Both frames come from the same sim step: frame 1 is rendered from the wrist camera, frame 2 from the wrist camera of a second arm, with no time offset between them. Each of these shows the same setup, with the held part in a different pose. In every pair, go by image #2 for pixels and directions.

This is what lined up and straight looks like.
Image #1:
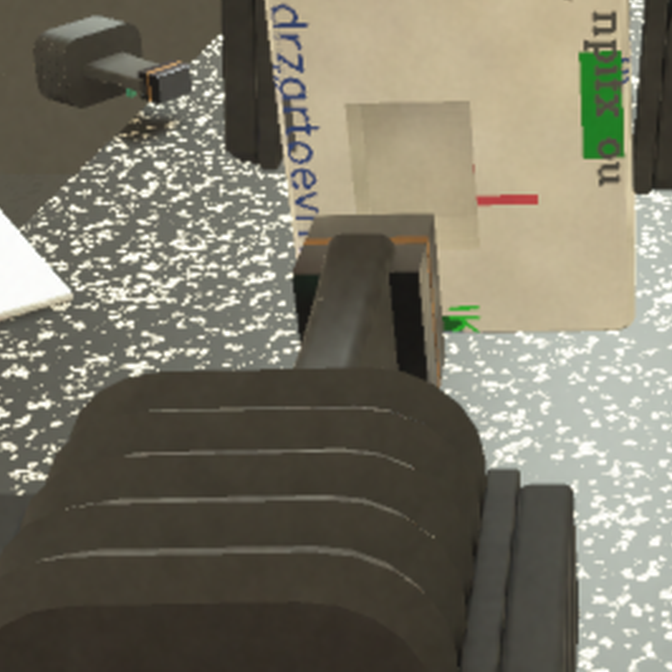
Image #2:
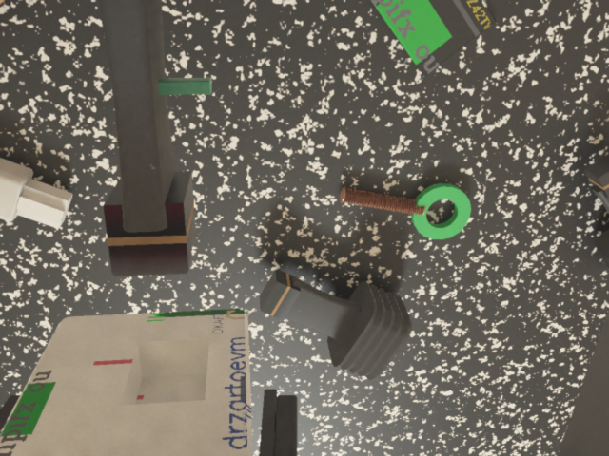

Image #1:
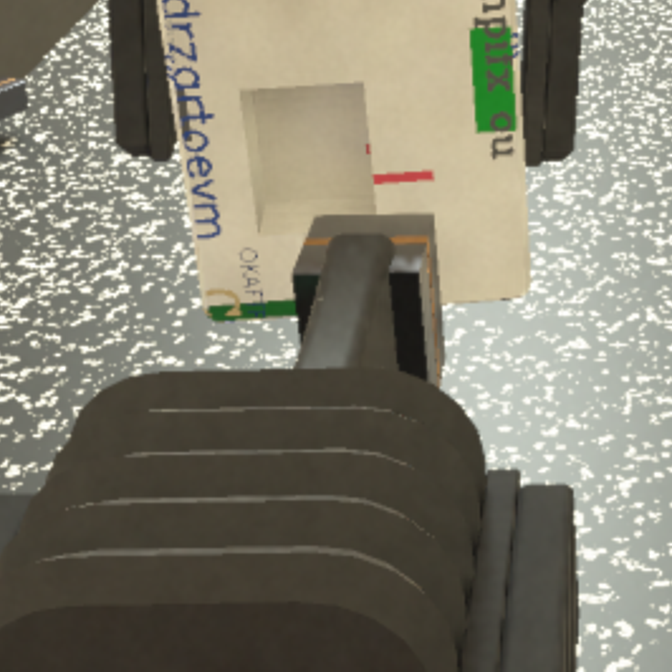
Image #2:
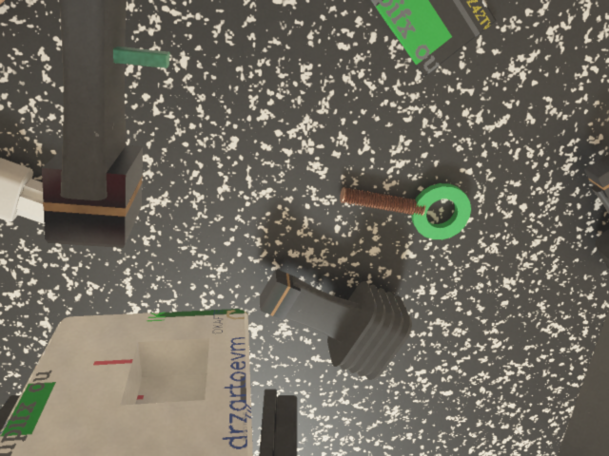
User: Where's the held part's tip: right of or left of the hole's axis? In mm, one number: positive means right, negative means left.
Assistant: -7.6
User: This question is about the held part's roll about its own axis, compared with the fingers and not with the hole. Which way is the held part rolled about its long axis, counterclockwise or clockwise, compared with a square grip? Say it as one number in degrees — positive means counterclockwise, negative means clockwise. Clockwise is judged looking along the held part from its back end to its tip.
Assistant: 0
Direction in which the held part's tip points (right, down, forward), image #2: [-0.12, 0.93, 0.36]

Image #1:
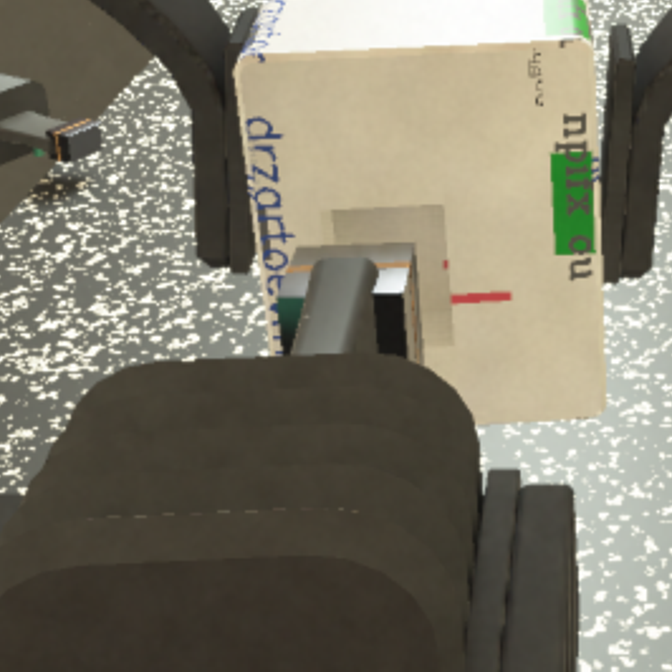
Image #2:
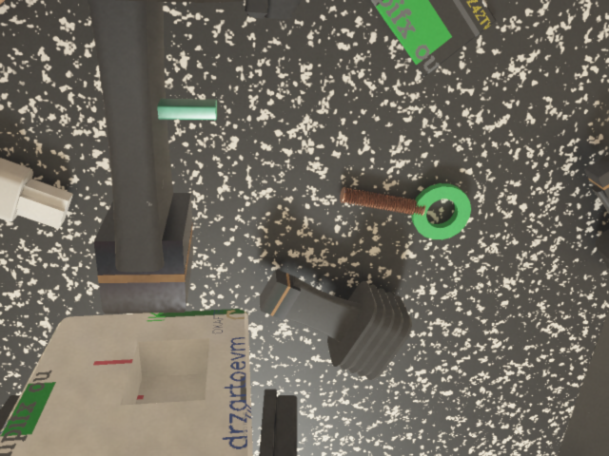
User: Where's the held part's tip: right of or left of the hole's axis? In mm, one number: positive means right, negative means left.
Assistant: -1.1
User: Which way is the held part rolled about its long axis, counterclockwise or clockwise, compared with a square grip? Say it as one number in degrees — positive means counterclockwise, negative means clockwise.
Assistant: 0
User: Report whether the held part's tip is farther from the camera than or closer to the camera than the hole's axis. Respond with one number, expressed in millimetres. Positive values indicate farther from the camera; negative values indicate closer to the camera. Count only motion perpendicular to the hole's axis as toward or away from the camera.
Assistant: -7.1
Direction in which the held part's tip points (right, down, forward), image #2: [-0.04, 0.90, 0.43]
